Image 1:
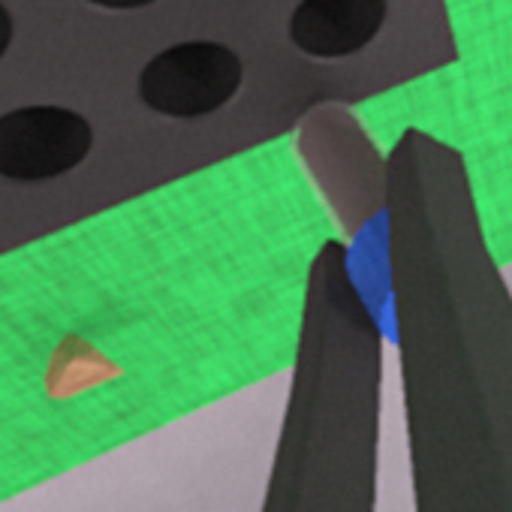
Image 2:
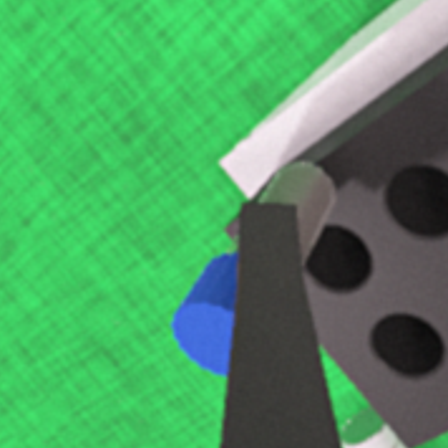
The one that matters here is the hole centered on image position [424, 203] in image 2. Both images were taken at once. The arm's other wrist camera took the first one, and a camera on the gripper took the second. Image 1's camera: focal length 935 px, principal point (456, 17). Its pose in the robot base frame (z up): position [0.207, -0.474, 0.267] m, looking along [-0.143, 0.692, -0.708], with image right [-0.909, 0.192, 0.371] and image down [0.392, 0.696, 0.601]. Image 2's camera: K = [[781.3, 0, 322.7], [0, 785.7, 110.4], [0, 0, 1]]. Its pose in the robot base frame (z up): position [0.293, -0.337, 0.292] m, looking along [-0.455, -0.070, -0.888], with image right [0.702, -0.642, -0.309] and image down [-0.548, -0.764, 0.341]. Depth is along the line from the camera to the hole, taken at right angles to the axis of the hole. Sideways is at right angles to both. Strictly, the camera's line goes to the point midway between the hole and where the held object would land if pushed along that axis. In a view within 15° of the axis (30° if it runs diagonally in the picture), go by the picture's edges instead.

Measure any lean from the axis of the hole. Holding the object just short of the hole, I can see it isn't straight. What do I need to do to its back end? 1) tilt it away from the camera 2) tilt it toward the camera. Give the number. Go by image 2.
2
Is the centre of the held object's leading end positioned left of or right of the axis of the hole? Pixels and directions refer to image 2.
left
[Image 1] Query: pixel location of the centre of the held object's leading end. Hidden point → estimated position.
(324, 130)
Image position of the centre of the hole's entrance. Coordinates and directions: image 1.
(192, 83)
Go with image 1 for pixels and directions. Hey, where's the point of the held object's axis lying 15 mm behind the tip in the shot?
(358, 183)
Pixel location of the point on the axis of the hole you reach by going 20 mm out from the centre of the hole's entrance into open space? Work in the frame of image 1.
(217, 175)
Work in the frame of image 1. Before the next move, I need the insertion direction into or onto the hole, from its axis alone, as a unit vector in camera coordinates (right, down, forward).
[-0.37, -0.60, 0.71]
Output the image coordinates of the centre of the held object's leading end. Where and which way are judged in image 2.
(306, 186)
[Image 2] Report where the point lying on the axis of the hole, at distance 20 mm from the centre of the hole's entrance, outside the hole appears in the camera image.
(401, 254)
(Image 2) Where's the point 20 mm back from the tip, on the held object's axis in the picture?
(269, 251)
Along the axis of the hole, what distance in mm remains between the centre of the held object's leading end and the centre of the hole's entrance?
5 mm
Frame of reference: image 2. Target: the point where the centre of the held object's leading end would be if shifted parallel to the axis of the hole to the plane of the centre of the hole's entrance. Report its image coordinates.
(314, 176)
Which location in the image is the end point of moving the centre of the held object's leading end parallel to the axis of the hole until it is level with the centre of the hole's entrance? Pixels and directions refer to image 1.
(317, 111)
